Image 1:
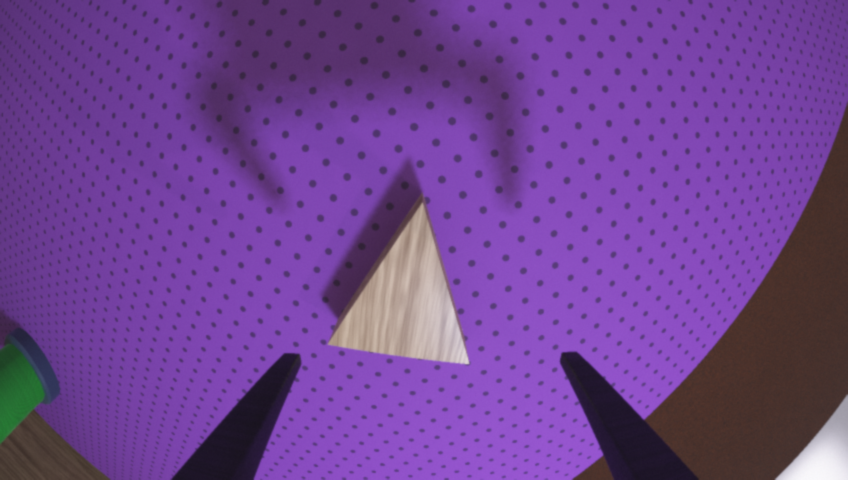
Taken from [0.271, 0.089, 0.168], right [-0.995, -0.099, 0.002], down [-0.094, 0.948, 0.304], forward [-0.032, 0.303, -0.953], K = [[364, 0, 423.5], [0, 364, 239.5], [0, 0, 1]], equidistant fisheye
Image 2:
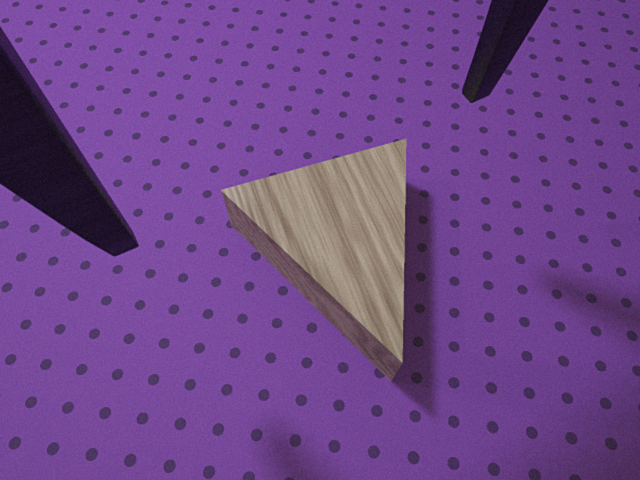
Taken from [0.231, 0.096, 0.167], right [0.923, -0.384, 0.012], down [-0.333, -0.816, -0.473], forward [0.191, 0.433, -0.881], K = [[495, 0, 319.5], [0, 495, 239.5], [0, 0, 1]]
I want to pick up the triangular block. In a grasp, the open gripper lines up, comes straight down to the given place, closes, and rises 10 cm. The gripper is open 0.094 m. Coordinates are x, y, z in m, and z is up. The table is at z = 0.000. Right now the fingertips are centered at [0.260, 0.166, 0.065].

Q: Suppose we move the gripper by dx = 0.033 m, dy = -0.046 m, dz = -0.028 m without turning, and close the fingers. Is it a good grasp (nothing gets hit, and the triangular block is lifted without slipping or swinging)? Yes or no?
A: No

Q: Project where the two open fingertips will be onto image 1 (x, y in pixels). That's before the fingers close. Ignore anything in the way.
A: [241, 208] and [480, 205]

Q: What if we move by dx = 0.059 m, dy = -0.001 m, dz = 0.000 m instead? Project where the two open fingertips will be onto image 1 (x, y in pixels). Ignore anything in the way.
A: [168, 330] and [396, 347]

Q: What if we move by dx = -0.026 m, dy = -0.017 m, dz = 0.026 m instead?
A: [360, 376] and [669, 356]

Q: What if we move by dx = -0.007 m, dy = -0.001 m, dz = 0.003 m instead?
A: [318, 364] and [581, 360]

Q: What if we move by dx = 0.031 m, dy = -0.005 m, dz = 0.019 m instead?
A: [199, 363] and [489, 379]

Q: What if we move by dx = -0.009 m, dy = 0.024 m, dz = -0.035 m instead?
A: [342, 357] and [540, 355]

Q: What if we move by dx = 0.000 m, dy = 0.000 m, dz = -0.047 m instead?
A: [329, 300] and [528, 300]
